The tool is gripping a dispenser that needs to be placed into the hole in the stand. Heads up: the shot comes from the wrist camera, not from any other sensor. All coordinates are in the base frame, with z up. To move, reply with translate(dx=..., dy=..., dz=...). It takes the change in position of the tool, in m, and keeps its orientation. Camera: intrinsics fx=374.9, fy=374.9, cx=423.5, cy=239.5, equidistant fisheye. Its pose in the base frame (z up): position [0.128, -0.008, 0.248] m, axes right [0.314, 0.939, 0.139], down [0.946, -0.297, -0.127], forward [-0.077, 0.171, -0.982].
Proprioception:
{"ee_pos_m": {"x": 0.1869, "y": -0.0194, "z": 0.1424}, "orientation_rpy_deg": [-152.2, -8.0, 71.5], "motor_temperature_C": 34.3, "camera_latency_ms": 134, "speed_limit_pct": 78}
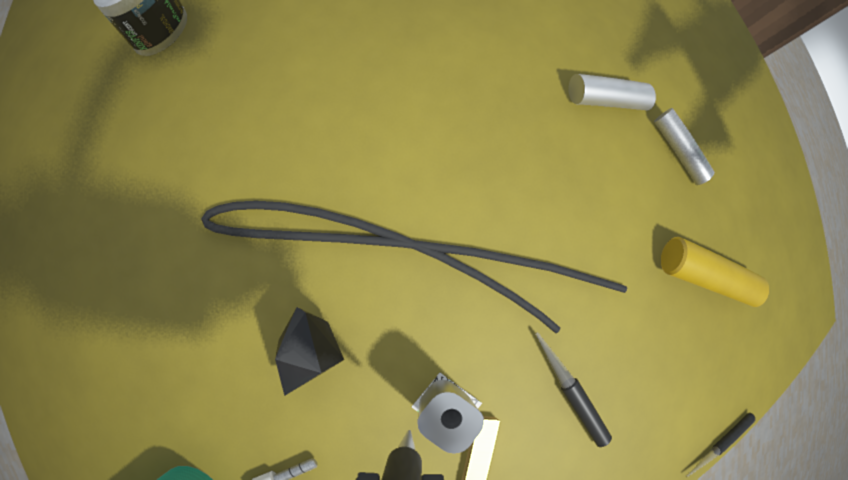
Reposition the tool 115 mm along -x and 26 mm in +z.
translate(dx=-0.1150, dy=0.0000, dz=0.0260)
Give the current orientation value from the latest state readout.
[-152.2, -8.0, 71.5]
